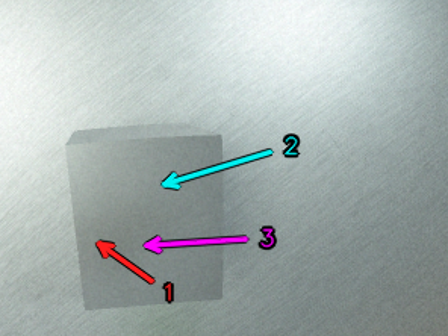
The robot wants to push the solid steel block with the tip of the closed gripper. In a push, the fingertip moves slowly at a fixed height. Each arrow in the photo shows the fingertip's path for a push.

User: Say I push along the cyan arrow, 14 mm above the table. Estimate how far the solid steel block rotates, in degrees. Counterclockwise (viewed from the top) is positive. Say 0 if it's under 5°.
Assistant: 0
